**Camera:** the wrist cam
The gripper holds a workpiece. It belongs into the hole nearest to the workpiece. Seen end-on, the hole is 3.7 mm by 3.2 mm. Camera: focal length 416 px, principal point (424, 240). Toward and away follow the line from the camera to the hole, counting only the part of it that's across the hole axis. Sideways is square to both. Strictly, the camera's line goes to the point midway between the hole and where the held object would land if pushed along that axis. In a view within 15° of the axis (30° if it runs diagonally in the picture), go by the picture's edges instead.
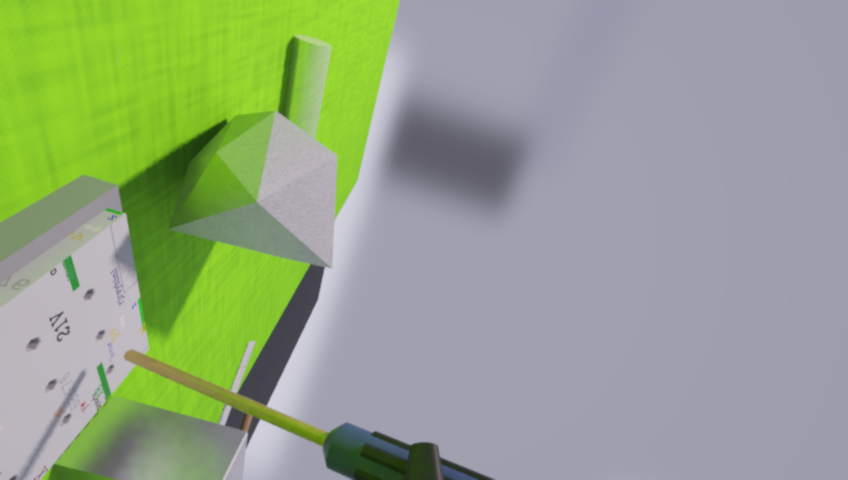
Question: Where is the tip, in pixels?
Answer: (128, 354)
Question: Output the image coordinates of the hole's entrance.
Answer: (100, 336)
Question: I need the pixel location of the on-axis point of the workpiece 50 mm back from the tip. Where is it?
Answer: (273, 417)
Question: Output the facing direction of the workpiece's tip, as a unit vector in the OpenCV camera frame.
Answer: [-0.93, -0.23, 0.29]
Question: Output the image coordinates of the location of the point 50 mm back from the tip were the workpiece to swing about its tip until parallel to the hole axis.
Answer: (300, 402)
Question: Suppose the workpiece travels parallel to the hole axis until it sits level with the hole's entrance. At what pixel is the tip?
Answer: (92, 344)
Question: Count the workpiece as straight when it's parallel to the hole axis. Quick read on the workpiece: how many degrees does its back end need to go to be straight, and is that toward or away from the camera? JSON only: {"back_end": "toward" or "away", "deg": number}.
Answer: {"back_end": "away", "deg": 21}
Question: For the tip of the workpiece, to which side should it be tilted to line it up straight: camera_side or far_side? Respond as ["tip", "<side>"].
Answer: ["tip", "camera_side"]
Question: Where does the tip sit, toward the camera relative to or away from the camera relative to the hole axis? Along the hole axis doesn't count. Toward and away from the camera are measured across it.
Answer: toward
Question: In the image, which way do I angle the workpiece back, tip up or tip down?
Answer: Tip down
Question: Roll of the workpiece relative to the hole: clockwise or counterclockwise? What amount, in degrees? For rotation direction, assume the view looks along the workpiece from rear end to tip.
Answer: Hard to tell from this view: probably between 3° clockwise and 33° counterclockwise. A closer look or another angle would help.
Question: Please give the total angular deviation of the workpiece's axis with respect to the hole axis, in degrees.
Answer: 22°
